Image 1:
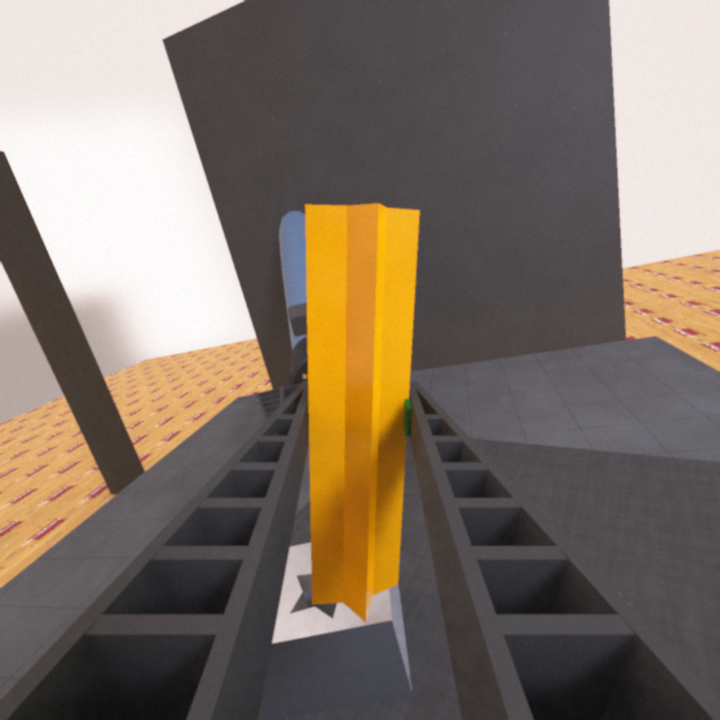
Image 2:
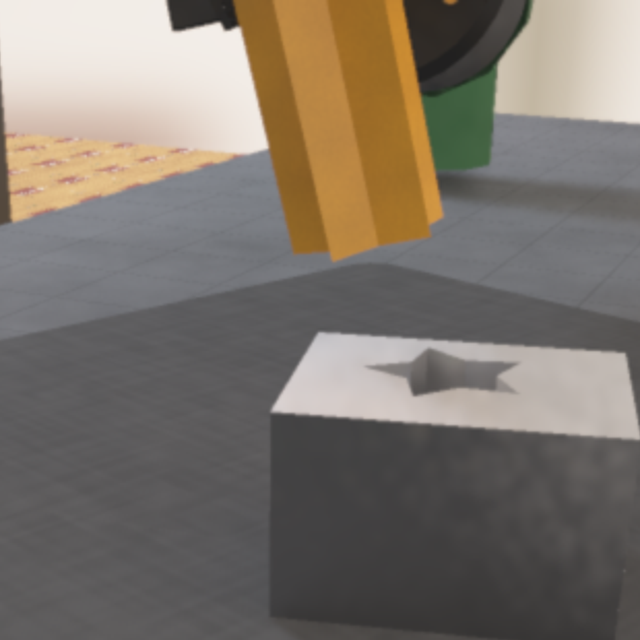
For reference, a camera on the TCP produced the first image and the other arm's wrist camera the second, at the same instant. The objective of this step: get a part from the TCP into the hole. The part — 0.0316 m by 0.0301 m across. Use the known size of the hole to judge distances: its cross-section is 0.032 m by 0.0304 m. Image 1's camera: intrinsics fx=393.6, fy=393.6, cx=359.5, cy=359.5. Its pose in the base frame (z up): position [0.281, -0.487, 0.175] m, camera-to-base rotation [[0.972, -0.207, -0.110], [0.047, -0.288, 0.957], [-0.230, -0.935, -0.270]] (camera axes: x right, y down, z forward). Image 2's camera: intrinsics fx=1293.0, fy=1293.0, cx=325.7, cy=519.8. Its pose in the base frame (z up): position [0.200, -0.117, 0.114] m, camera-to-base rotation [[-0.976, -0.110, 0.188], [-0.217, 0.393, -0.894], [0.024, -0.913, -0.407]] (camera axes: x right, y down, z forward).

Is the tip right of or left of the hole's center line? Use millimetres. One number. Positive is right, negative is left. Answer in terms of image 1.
11.4
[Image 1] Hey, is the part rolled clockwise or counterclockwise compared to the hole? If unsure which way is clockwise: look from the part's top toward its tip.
clockwise
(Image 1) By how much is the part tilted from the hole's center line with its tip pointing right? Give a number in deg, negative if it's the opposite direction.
-14
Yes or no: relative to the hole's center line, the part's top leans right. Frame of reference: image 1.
yes
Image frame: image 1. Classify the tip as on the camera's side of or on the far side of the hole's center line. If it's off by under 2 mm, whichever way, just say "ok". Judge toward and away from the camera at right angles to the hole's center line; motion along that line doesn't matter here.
camera's side
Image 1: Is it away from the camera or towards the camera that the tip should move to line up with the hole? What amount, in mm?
25.1 mm away
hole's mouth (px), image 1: (323, 587)
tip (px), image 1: (352, 582)
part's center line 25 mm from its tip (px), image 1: (353, 524)
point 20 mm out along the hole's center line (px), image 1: (311, 550)
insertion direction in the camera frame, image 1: [0.23, 0.94, 0.27]
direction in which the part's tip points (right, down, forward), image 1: [-0.02, 0.96, 0.27]
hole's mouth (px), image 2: (448, 372)
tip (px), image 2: (372, 239)
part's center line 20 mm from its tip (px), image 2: (350, 138)
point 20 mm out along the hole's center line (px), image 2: (455, 268)
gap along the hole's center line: 20.1 mm
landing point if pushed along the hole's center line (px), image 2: (368, 336)
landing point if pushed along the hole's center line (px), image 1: (364, 624)
